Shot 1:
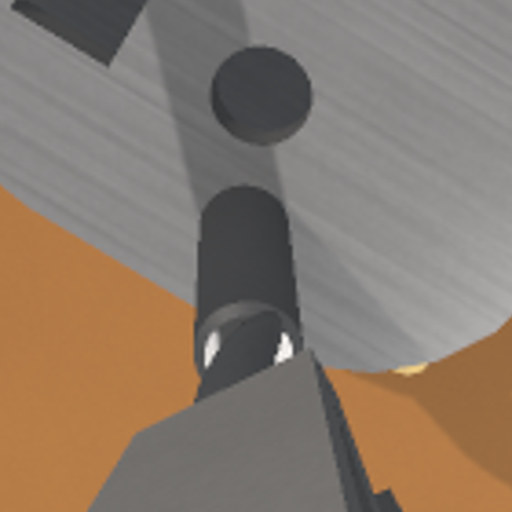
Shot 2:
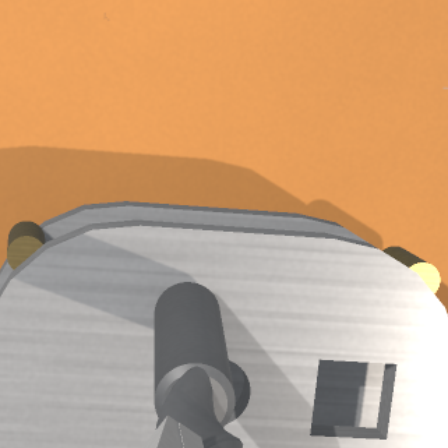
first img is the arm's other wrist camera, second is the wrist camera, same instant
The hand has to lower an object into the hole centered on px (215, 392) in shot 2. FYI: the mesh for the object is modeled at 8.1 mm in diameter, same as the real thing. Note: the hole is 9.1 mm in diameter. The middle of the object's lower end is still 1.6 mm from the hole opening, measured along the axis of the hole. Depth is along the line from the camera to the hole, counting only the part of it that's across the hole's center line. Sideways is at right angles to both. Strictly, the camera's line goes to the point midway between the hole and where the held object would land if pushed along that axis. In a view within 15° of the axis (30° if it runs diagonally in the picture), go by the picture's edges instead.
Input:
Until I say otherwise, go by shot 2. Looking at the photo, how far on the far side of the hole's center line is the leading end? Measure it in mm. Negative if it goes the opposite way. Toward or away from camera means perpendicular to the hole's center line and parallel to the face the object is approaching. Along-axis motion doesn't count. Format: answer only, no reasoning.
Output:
-12

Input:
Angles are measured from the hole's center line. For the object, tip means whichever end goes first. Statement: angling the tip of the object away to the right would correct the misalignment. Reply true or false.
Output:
false

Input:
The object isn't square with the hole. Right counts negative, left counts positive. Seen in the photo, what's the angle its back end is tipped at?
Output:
7°
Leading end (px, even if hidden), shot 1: (244, 225)
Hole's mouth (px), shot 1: (261, 96)
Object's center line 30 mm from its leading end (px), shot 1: (248, 353)
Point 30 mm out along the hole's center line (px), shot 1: (217, 203)
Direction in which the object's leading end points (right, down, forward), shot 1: [0.02, -0.30, 0.95]
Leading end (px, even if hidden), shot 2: (187, 311)
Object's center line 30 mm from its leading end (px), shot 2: (194, 401)
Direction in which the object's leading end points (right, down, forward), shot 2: [0.02, -0.30, 0.95]
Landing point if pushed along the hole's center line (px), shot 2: (185, 308)
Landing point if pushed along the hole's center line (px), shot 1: (246, 219)
